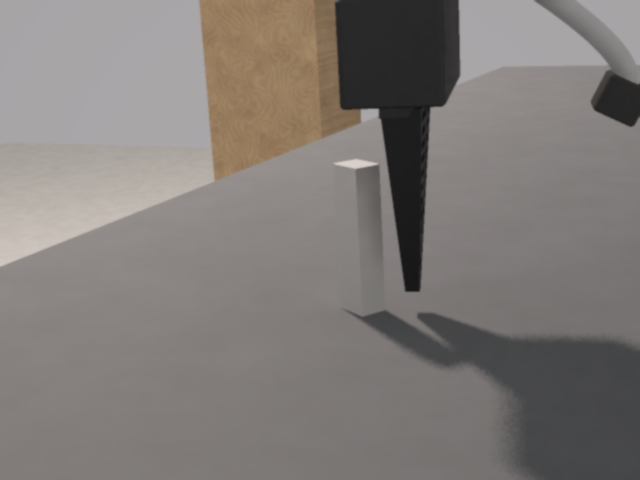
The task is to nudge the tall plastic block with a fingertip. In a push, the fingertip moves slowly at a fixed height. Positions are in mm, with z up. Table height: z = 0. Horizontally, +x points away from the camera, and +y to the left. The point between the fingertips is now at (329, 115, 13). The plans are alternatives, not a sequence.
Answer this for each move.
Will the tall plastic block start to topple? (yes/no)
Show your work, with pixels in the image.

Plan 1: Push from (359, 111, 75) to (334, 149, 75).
Center of mass: (359, 237)
Path: (411, 182) to (353, 194)
The push is 75 mm up, and the edge of the base is 9 mm past the center of mass.
Tipping takes table friction over about 0.1, and most tables have more.
Answer: yes

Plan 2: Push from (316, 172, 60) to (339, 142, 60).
Center of mass: (359, 237)
Path: (318, 226) to (365, 215)
The push is 60 mm up, and the edge of the base is 9 mm past the center of mass.
Tipping takes table friction over about 0.1, and most tables have more.
Answer: yes
